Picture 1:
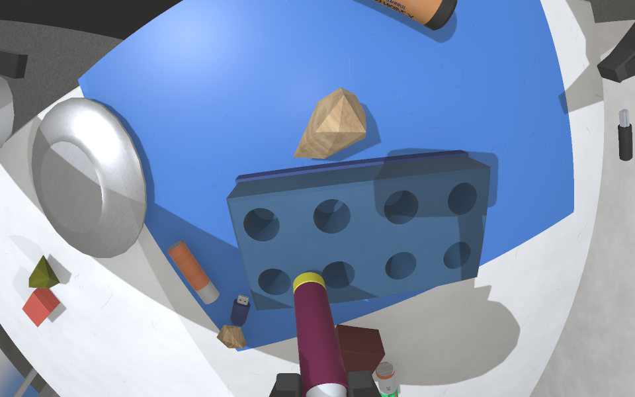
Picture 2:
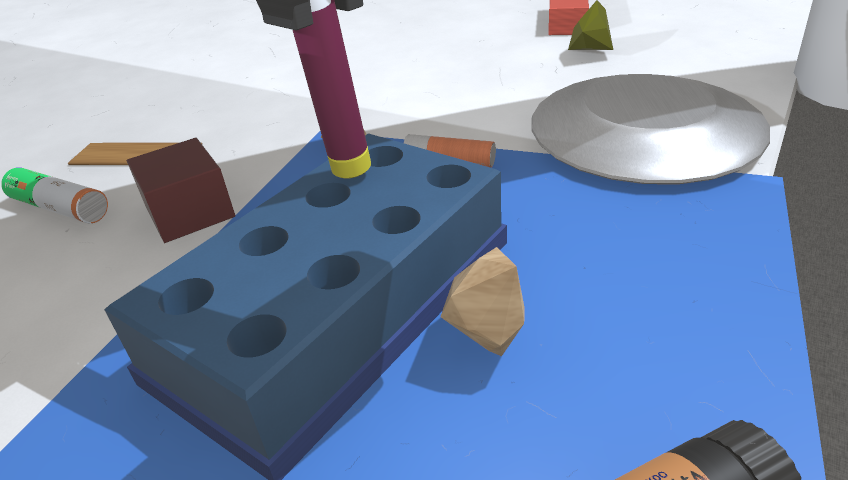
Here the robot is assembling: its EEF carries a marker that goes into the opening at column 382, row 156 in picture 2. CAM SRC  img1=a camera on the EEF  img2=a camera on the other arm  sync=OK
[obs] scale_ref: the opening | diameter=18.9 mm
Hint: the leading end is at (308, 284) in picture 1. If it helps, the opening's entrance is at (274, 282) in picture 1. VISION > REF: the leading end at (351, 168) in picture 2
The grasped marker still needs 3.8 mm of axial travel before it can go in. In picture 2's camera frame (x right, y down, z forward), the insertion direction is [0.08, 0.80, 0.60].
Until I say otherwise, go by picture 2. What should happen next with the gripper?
Swing the marker's rear end 4° to the right and 3° further from the camera, pivoting on its leading end. Move the marker 0.0141 m to the right and 0.0133 m further from the camera. Then guide it straight in.
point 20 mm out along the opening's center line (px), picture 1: (270, 305)
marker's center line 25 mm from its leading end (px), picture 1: (313, 314)
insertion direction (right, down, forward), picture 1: [-0.03, -0.34, 0.94]
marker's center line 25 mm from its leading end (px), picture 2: (338, 116)
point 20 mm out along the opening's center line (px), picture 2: (376, 115)
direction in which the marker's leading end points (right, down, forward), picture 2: [0.13, 0.75, 0.65]
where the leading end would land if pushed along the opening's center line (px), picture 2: (353, 175)
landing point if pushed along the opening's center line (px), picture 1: (308, 280)

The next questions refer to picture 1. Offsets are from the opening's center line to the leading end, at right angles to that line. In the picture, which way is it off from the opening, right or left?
right

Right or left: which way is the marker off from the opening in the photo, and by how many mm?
Right, 19.0 mm
